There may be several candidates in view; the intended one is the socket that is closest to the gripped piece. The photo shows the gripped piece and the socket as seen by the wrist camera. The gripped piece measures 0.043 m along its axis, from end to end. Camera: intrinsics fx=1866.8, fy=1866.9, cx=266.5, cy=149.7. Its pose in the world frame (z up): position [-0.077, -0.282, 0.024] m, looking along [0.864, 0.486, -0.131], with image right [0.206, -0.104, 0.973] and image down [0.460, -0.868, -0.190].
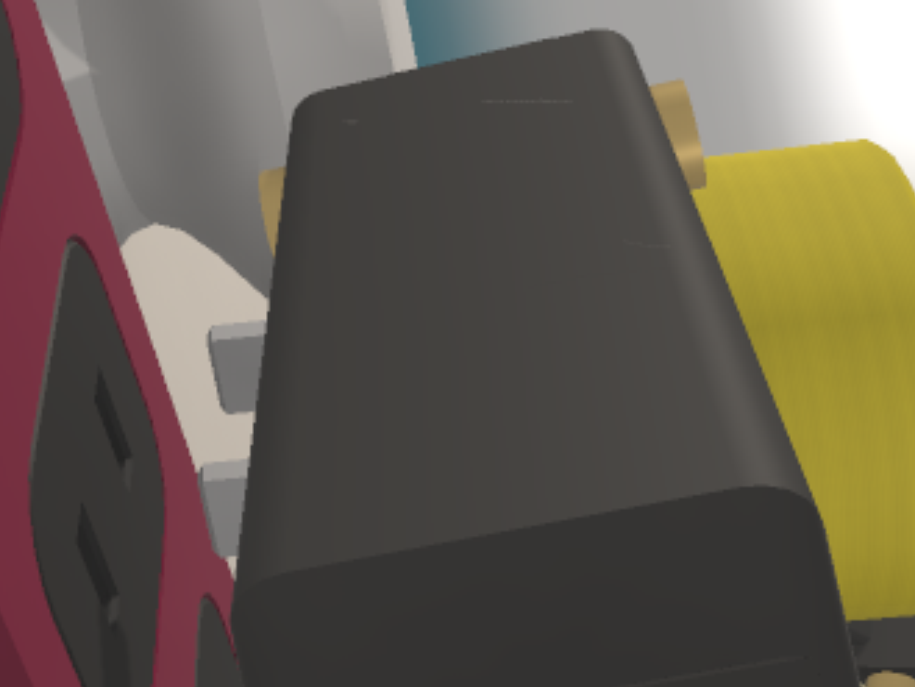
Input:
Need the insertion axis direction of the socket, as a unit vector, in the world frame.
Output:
[0.00, 0.00, -1.00]
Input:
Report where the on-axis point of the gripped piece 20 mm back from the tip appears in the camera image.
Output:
[533, 405]
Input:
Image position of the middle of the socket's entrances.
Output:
[106, 496]
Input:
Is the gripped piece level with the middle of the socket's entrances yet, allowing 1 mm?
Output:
No
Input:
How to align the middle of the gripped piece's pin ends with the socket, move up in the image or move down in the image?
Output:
Down
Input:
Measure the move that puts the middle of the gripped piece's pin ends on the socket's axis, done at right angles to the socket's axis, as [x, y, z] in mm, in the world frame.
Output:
[3.3, -1.4, 0.0]
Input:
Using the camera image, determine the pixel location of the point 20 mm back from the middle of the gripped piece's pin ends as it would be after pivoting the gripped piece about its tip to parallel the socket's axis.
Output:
[529, 382]
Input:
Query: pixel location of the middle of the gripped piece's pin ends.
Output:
[209, 438]
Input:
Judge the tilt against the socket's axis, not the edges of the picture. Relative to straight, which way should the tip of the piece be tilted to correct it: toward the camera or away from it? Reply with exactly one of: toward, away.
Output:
away
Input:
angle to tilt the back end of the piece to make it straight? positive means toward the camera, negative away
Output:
+3°
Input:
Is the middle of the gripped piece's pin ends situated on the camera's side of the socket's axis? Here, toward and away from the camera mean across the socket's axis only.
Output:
Yes
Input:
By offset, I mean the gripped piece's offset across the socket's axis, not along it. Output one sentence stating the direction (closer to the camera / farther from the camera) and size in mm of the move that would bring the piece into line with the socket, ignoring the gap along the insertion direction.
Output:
Move it 2.6 mm farther from the camera.
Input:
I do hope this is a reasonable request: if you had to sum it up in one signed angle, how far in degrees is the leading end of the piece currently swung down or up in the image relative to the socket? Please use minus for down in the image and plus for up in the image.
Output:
+4°
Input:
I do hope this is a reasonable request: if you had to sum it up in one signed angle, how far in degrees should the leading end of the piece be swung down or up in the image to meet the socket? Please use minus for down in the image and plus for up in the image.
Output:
-4°
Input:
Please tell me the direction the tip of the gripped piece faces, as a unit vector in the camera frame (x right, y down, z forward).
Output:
[-0.99, 0.11, 0.09]
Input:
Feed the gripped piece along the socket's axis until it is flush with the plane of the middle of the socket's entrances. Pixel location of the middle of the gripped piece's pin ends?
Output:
[90, 459]
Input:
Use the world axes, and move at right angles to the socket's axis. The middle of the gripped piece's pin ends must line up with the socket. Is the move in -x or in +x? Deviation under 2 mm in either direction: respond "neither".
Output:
+x
